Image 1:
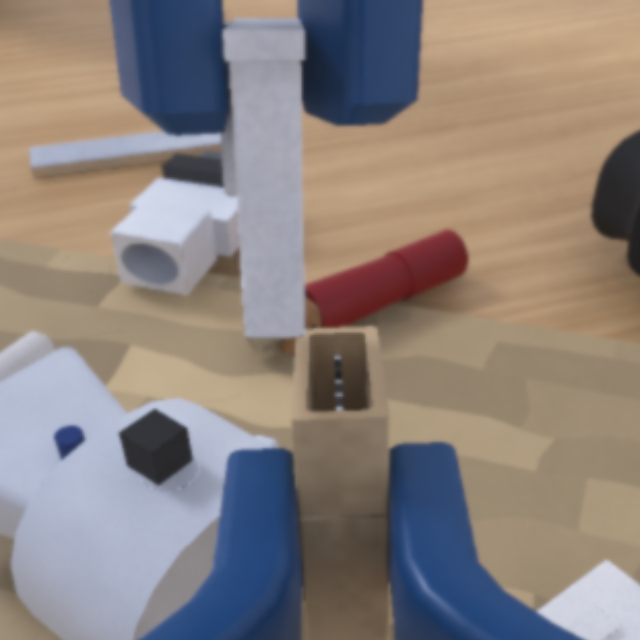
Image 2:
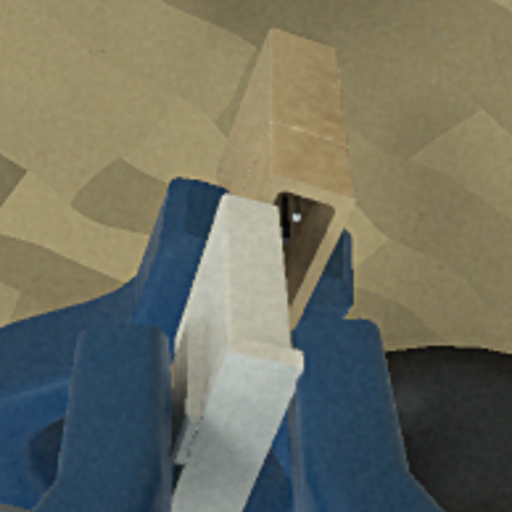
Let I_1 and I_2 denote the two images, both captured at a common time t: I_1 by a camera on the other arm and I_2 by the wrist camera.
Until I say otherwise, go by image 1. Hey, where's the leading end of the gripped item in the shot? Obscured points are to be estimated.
(275, 305)
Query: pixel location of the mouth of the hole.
(338, 368)
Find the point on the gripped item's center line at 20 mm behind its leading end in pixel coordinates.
(267, 83)
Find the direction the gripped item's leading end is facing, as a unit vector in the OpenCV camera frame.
[0.00, 0.84, 0.54]
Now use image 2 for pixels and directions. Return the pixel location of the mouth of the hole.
(275, 271)
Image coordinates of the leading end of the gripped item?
(224, 275)
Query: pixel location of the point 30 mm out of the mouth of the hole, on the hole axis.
(277, 480)
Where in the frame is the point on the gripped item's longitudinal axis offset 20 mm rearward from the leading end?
(227, 413)
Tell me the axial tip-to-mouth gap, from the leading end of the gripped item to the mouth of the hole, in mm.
6.2 mm
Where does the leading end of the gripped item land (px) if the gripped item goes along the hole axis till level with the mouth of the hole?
(226, 240)
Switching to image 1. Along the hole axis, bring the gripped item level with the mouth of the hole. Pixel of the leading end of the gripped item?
(280, 362)
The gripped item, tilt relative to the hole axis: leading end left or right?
Left
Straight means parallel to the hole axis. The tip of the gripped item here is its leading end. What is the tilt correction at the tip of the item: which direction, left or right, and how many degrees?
Right, 2°
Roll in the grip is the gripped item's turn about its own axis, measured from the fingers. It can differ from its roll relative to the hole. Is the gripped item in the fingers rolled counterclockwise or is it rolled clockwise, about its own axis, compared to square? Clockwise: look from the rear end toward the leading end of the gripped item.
Clockwise
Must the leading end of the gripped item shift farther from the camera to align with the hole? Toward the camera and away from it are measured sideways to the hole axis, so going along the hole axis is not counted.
No
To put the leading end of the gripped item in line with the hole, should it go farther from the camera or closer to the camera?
Closer
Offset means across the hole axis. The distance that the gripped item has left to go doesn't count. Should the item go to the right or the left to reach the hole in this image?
The right
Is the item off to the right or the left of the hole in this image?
The left
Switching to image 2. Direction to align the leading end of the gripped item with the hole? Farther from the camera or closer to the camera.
Farther
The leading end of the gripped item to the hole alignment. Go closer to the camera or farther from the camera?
Farther
